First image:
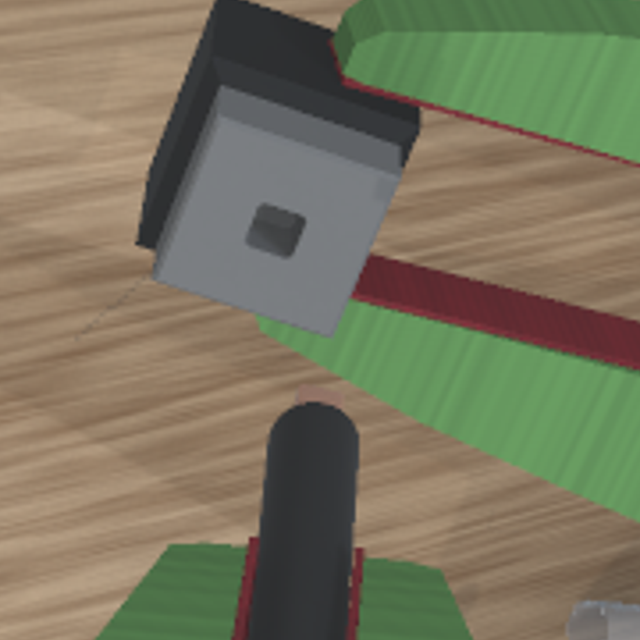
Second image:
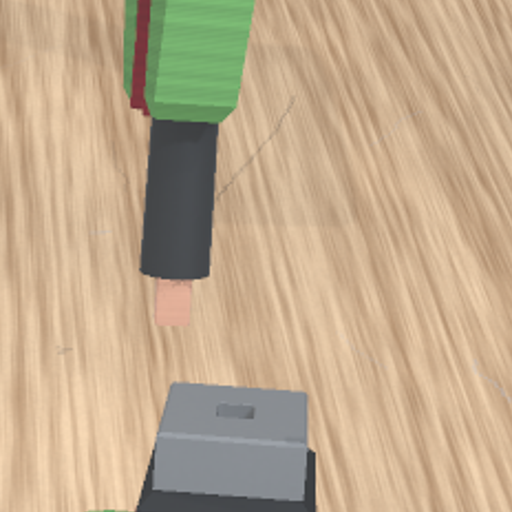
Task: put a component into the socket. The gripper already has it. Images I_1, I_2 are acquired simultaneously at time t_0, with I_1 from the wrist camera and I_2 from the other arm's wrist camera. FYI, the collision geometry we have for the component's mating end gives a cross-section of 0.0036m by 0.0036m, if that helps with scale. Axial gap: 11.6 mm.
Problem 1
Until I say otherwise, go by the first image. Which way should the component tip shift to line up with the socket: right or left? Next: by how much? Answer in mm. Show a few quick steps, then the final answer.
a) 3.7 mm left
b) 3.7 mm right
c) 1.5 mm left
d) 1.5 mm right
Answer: Tip at [316, 407], socket at [275, 231]
Gap along the axis ≈ 11.6 mm
Pushed straight in, it lands at [317, 329]
Its miss has a component of 45.1 px right
Scale that way ≈ 12.22 px/mm
Offset = 45.1 / 12.22 = 3.7 mm
So: a
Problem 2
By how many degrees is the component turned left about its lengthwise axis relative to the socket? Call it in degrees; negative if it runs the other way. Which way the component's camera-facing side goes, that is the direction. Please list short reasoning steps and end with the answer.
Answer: Across its tip, its midline runs from [294, 401] to [339, 412]
Matched to the socket, that would run from [295, 399] to [338, 414]
So it's rolled about 7° left
So: 7
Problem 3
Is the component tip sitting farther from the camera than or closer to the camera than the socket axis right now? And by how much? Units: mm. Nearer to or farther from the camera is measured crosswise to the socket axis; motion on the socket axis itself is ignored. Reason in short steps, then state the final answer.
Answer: The first image: tip at [316, 407], socket at [275, 231]
The second image: tip at [171, 321], socket at [235, 410]
Let g be the gap along the axis, d the offset away from the first image's camera, and s the offset to the right in the first image
s ≈ 3.7 mm
In the first image it looks 13.3 mm out along the axis: 0.47 g + 0.88 d - 0.02 s = 13.3
In the second image it looks 8.6 mm out along the axis: 0.93 g - 0.11 d - 0.34 s = 8.6
Solving: g = 11.7 mm, d = 9.0 mm
So: farther, 9.0 mm
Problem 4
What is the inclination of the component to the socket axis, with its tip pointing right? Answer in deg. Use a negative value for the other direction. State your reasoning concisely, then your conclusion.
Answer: Tip at [316, 407]
20 mm back along its center line: [303, 564]
If it were straight, that would be at [315, 568]
The difference has a component of 11.6 px left
At about 14.55 px/mm, that's 11.6 / 14.55 = 0.8 mm
Its tail end leans asin(0.8 / 20) = 2° that way, so its tip points right
So: 2
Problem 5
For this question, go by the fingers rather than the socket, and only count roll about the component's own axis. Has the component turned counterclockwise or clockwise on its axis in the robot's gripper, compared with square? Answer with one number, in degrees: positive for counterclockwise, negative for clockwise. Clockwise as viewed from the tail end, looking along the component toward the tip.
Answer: -10
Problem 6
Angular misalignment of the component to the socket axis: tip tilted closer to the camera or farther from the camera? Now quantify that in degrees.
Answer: farther, 1°
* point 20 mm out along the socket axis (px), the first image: [268, 363]
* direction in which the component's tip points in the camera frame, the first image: [0.01, -0.29, 0.96]
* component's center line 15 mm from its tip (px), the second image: [181, 178]
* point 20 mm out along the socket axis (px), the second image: [248, 232]
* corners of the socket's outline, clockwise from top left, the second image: [218, 402], [255, 405], [253, 419], [216, 416]
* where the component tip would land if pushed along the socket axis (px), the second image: [164, 427]
